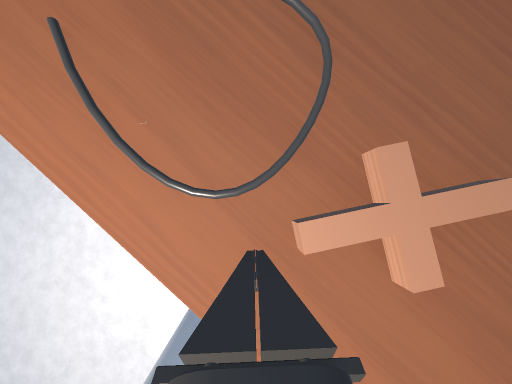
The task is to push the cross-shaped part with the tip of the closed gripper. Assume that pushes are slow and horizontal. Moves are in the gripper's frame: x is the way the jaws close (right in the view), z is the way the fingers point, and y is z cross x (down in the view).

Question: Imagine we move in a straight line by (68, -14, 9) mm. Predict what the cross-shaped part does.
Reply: It slides along with almost no turn.

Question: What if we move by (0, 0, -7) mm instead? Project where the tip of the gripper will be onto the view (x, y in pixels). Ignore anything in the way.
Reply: (255, 263)

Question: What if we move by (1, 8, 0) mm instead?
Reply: (256, 262)
